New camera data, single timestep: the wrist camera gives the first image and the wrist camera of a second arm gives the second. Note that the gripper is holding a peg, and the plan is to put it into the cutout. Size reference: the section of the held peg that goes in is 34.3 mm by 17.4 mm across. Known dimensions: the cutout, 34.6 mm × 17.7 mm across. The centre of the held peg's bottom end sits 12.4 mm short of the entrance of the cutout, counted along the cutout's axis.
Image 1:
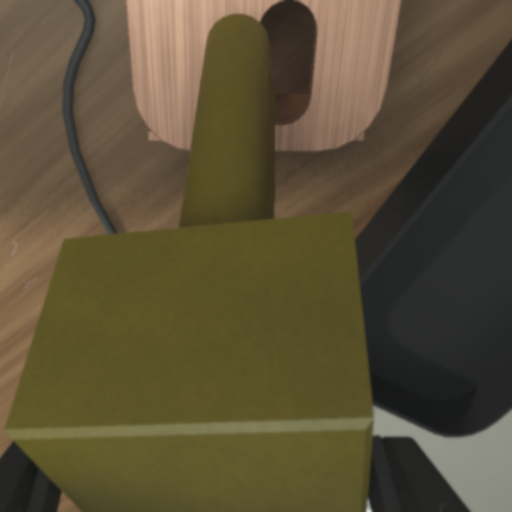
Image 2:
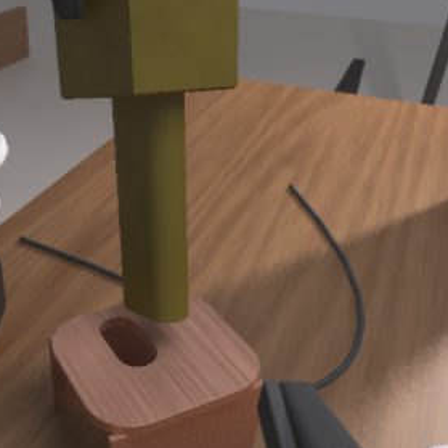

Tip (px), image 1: (242, 76)
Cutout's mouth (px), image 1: (285, 66)
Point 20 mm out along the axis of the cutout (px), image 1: (292, 81)
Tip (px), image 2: (155, 310)
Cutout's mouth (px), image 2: (127, 340)
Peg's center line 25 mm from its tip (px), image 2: (153, 254)
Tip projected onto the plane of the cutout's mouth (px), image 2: (154, 332)
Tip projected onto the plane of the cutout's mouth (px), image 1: (240, 67)

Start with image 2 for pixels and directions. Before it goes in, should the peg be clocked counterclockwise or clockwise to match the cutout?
clockwise

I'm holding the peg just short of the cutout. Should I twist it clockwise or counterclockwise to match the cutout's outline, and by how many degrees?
Clockwise, 10 degrees.

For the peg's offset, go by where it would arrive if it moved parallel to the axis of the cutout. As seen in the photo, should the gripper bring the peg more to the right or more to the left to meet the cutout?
It should bring it more to the left.

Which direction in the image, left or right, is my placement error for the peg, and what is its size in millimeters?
Right, 11.5 mm

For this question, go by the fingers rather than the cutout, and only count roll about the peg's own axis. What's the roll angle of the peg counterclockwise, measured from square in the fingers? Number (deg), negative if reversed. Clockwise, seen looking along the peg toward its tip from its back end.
10

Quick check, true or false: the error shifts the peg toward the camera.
False

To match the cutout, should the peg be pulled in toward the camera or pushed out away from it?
Pulled in

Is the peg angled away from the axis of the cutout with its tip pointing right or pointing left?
Right

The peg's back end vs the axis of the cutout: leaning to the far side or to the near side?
Far side

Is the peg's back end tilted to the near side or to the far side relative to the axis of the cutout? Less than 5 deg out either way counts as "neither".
Far side

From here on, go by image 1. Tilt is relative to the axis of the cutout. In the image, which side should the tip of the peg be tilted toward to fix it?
Left
